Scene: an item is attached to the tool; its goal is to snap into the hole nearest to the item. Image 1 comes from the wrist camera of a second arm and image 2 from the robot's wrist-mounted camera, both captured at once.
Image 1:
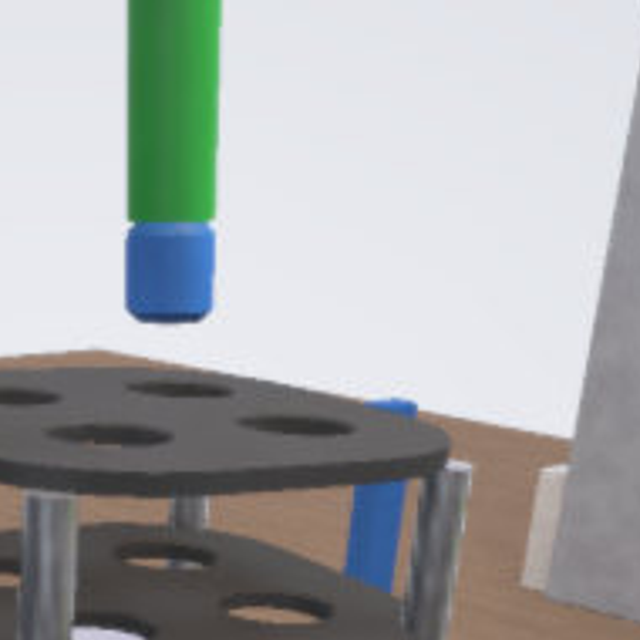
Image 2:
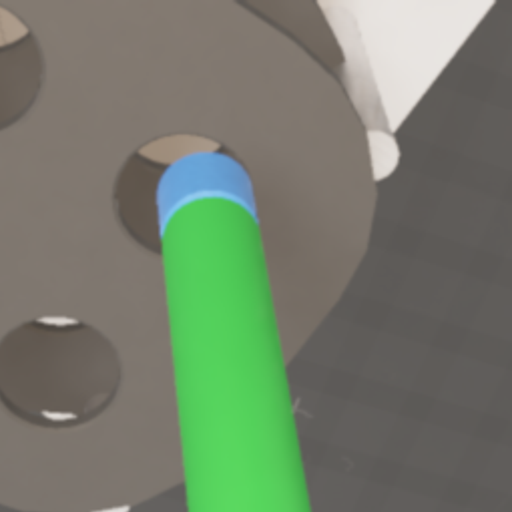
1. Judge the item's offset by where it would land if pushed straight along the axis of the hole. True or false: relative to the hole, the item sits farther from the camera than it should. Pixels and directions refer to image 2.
False
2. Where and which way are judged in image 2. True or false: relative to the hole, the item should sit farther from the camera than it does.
True
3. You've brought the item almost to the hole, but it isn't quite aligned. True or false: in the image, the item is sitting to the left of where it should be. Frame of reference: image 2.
False
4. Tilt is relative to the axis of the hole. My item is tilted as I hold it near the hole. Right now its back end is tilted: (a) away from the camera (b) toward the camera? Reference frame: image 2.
a
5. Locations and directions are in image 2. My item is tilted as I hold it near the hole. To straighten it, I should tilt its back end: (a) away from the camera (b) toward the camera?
b
